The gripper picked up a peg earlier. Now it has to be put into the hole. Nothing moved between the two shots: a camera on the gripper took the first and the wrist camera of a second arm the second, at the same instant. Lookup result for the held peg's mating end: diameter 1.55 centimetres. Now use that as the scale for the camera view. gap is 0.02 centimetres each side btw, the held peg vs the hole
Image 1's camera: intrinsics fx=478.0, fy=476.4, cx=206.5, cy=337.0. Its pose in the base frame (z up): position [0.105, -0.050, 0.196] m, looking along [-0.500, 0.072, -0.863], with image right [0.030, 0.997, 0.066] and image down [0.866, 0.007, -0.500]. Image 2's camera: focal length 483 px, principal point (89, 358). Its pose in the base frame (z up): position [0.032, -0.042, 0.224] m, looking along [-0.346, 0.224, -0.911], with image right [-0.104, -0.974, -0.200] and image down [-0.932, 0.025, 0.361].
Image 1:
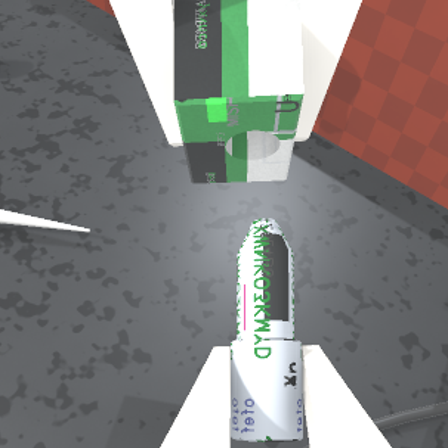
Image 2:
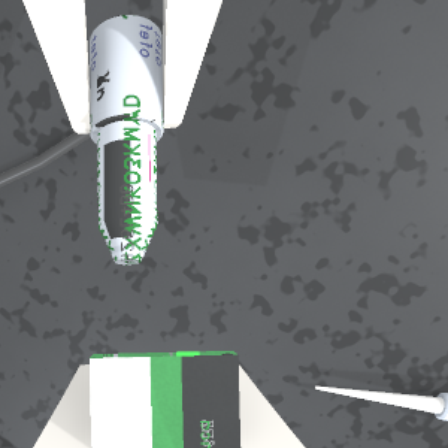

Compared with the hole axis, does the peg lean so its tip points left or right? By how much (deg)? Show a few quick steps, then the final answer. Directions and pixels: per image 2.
Tip at (128, 261)
50 mm back along its center line: (126, 76)
If it were straight, that would be at (123, 72)
The difference has a component of 2.5 px right
At about 3.78 px/mm, that's 2.5 / 3.78 = 0.7 mm
Its tail end leans asin(0.7 / 50) = 1° that way, so its tip points left
Answer: left, 1°
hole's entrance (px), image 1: (252, 146)
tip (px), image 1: (264, 222)
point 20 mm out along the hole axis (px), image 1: (254, 210)
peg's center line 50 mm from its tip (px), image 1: (266, 401)
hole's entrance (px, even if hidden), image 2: (141, 354)
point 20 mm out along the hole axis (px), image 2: (139, 279)
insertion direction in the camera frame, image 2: [0.02, 1.00, -0.01]
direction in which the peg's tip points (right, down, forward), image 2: [0.01, 1.00, -0.04]
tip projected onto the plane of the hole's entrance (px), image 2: (130, 354)
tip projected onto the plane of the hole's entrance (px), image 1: (263, 142)
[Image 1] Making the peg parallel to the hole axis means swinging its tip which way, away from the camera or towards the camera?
away
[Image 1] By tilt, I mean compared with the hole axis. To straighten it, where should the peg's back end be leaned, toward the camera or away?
It should be leaned toward the camera.
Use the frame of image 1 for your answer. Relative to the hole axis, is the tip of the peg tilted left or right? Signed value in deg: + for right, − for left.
1
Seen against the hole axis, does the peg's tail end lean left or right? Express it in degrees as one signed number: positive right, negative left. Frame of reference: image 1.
-1
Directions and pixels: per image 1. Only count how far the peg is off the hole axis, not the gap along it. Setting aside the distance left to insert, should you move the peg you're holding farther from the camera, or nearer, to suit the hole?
Farther
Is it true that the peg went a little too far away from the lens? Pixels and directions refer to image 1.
No
